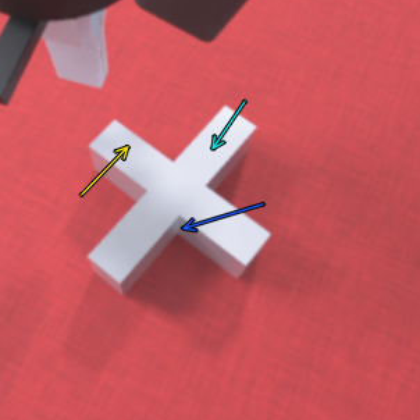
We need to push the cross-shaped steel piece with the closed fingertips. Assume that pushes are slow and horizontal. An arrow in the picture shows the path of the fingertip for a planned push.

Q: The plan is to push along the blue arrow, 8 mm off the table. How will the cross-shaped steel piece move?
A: It slides, and turns clockwise by about 25° (seen from above).
